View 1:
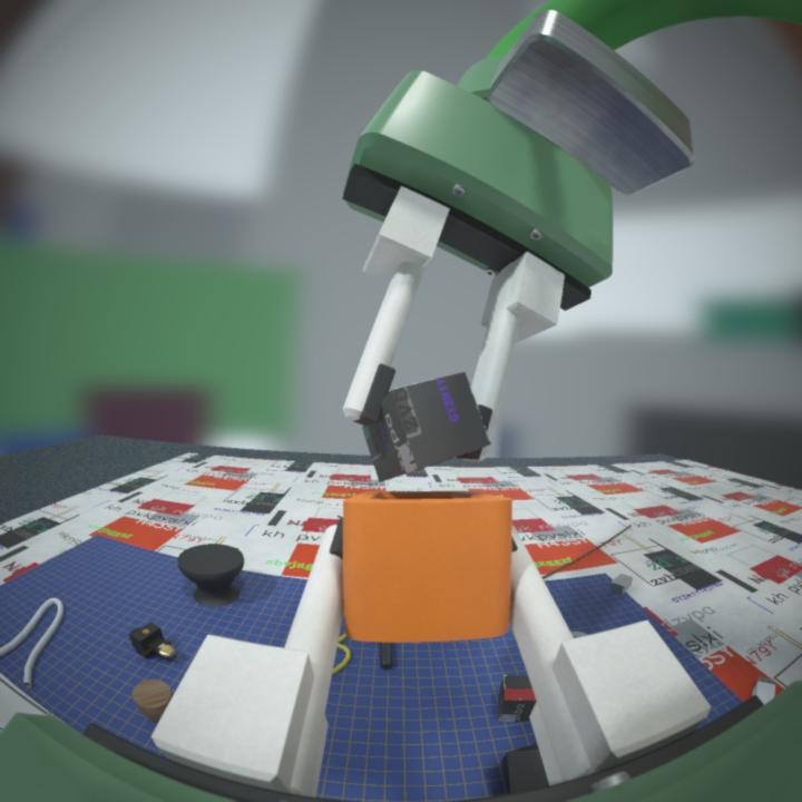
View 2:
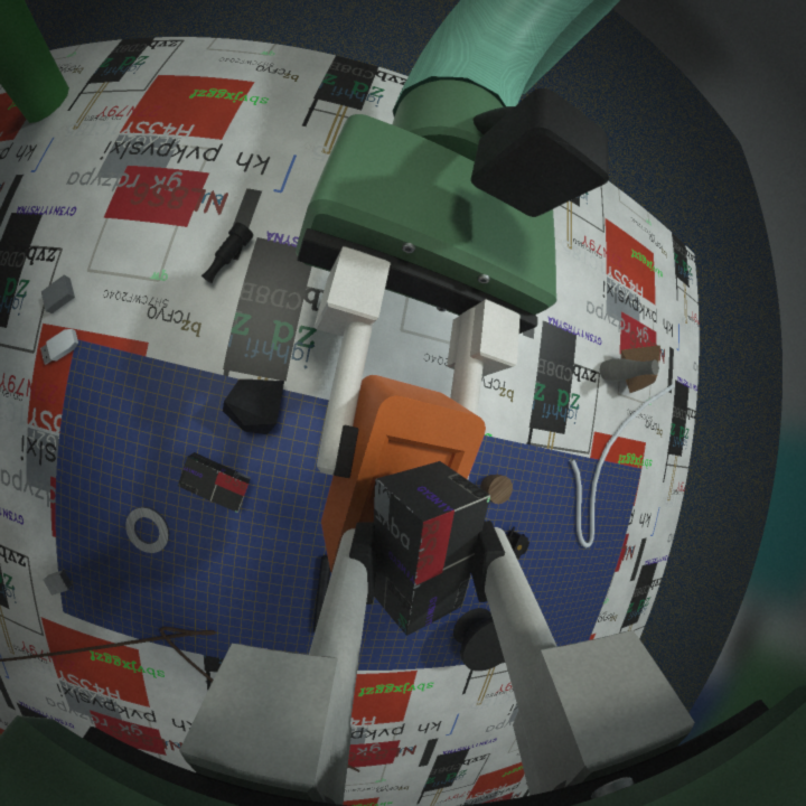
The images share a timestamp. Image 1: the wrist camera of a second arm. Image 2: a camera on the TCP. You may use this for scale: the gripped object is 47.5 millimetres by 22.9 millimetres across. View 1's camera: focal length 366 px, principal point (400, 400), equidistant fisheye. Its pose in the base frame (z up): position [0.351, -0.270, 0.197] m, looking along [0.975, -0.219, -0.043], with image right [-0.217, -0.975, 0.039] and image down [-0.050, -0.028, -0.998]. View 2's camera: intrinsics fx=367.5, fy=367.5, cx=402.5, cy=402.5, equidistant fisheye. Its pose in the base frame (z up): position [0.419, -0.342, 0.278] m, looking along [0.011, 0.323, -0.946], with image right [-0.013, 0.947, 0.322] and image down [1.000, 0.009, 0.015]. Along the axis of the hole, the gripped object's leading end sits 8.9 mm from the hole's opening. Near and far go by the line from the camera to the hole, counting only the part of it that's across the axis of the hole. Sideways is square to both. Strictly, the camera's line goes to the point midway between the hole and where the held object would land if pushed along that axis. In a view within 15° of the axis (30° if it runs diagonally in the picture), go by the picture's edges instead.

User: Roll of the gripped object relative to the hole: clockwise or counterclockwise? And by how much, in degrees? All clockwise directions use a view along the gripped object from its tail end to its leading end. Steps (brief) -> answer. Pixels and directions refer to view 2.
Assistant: Across its leading end, its midline runs from (372, 542) to (430, 521)
Matched to the hole, that would run from (374, 534) to (428, 528)
So it's rolled about 16° counterclockwise
Answer: counterclockwise, 16 degrees
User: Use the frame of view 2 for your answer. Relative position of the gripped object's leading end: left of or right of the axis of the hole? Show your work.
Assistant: Leading end at (403, 531), hole at (402, 514)
Gap along the axis ≈ 8.9 mm
Pushed straight in, it lands at (395, 517)
Its miss has a component of 7.7 px left
Scale that way ≈ 2.91 px/mm
Offset = 7.7 / 2.91 = 2.6 mm
Answer: left
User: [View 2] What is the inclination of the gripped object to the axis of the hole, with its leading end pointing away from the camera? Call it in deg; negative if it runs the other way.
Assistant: -12
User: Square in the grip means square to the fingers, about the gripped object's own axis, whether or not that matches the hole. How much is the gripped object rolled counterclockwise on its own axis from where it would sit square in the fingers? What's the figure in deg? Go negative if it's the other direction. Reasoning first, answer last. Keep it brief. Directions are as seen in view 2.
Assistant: Across its leading end, its midline runs from (372, 542) to (430, 521)
Square in the fingers, that would run from (372, 545) to (431, 518)
So it's rolled about 5° clockwise
Answer: -5
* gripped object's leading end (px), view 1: (427, 467)
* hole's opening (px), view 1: (421, 494)
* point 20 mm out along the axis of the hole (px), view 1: (420, 432)
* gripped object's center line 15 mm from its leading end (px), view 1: (412, 423)
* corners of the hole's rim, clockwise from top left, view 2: (390, 442), (458, 455), (412, 570), (350, 565)
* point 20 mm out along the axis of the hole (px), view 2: (422, 548)
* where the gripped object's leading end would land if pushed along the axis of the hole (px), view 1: (427, 494)
